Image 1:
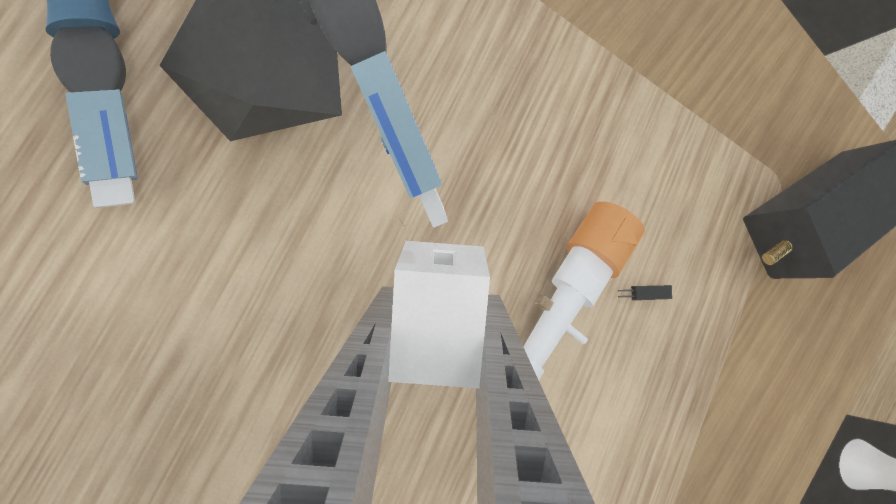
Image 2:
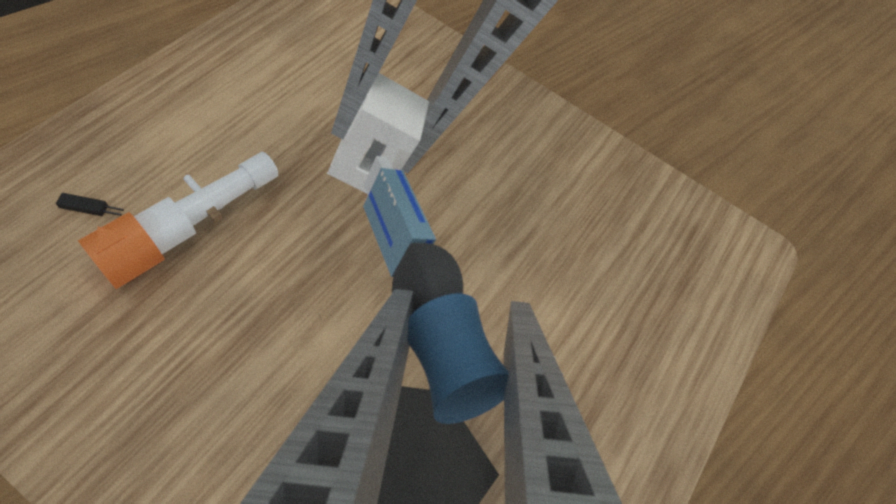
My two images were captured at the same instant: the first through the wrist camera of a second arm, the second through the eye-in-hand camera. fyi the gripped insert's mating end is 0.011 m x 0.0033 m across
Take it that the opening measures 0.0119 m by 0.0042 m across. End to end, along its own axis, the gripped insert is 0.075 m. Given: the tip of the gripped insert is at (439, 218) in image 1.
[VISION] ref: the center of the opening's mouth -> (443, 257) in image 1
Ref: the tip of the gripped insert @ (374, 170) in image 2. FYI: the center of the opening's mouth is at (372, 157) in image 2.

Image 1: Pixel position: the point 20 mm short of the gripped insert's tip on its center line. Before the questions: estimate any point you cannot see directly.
(400, 129)

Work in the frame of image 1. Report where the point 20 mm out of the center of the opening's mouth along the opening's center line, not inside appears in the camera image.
(450, 165)

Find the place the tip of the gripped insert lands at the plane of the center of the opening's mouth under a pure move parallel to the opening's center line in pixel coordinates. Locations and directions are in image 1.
(436, 259)

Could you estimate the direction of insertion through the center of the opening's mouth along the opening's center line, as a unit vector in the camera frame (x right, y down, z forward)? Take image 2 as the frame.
[0.09, -0.67, 0.74]

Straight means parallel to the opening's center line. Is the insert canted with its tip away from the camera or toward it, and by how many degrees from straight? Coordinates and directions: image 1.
Tip away from the camera, 5.8°

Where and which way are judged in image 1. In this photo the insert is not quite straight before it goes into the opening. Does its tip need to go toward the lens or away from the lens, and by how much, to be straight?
Toward the lens, 5.8°

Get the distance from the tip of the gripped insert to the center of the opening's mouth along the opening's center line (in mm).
9 mm

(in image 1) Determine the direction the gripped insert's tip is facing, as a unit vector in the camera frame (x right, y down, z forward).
[0.39, 0.87, 0.30]

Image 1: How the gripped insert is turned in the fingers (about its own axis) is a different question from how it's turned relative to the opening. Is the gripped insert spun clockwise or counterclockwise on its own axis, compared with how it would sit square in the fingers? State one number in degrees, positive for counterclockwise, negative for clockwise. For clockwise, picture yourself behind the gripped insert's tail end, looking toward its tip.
-24.7

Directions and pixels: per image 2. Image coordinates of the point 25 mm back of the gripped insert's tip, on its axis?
(401, 232)

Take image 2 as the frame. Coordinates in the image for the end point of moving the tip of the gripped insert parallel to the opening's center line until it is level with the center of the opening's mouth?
(380, 153)

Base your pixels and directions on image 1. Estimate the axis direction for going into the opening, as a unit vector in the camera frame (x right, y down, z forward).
[-0.08, 0.97, 0.24]

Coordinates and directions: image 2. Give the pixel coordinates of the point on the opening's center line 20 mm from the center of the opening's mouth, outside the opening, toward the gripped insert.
(358, 197)

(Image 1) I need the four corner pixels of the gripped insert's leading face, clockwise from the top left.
(431, 215), (444, 209), (448, 221), (433, 227)

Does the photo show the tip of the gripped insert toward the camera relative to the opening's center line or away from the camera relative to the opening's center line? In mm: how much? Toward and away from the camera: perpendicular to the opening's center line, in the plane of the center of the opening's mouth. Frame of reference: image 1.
toward, 3 mm

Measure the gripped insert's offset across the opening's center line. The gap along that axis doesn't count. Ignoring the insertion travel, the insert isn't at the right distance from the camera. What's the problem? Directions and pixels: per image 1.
It's too close to the camera.

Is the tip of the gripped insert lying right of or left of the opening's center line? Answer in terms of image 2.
right

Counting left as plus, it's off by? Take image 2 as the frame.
-2 mm
